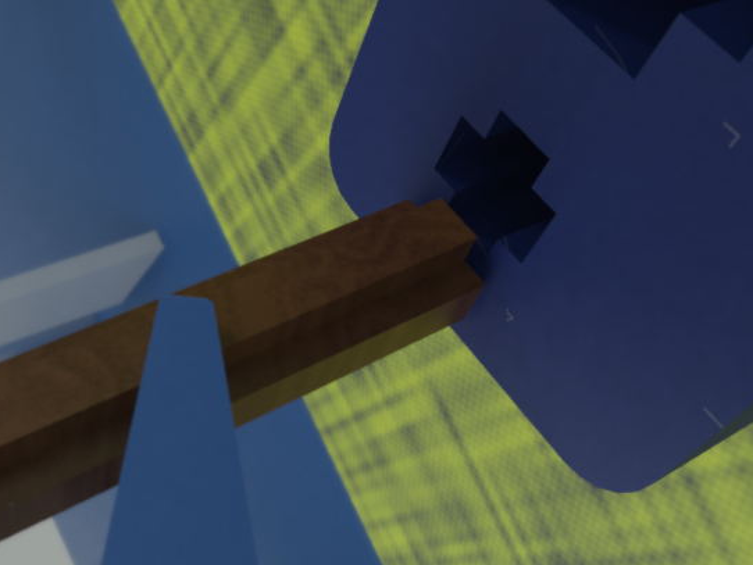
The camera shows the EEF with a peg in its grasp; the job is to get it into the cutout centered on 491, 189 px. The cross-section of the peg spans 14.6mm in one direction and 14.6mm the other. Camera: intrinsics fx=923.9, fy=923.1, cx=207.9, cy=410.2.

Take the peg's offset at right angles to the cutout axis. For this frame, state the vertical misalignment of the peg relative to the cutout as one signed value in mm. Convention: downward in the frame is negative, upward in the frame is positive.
-5.2 mm

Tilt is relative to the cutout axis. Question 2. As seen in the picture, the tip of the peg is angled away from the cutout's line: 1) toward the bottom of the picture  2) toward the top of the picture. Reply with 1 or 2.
2

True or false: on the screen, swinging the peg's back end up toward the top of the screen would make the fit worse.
False

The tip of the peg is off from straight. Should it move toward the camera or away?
away

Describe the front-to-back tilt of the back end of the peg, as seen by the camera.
Leaning away from the camera

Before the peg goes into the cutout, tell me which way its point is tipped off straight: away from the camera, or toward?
Toward

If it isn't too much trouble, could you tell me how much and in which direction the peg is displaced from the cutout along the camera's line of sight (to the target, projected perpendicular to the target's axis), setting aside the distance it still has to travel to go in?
11.3 mm away from the camera

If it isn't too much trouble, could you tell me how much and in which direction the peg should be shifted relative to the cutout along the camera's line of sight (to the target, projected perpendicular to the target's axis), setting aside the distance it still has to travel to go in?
11.3 mm toward the camera
